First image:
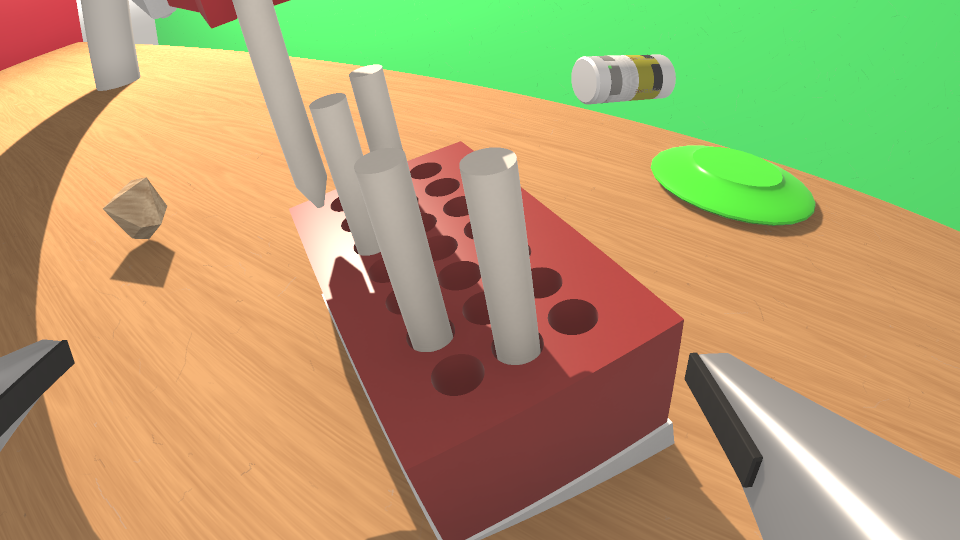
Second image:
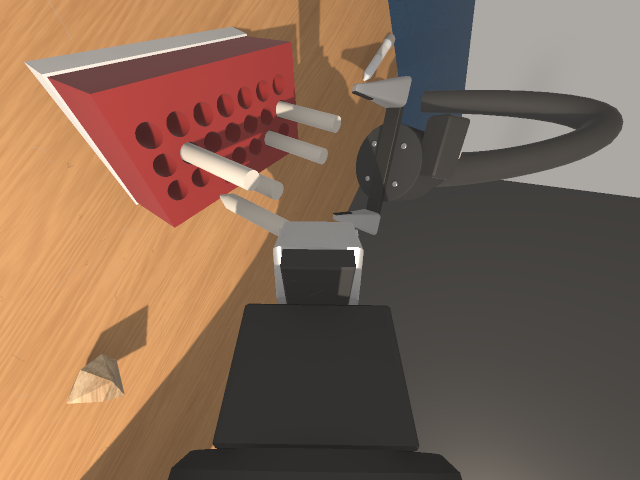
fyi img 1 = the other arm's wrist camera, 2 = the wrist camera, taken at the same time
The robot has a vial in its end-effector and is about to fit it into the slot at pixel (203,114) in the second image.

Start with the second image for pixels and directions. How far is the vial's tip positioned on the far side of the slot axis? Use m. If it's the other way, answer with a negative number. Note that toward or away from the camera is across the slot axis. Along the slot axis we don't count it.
0.019
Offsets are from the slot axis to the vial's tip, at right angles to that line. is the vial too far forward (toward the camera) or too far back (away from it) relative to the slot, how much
too far back, 19 mm
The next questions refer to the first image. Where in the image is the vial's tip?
x=320, y=205
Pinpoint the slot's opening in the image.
x=461, y=206
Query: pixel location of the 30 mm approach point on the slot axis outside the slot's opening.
x=443, y=119
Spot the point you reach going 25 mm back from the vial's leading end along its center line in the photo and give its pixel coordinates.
x=294, y=133
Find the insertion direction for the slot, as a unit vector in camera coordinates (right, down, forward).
[0.15, 0.76, 0.63]
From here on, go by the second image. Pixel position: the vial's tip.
x=221, y=196
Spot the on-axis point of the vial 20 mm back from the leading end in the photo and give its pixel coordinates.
x=244, y=208
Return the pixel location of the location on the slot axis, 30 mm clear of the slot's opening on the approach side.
x=243, y=127
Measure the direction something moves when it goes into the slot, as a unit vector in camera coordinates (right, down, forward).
[-0.82, -0.42, 0.39]
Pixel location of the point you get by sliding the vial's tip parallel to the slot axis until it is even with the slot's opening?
x=209, y=190
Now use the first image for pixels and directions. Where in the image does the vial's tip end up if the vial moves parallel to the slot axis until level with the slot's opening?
x=331, y=235
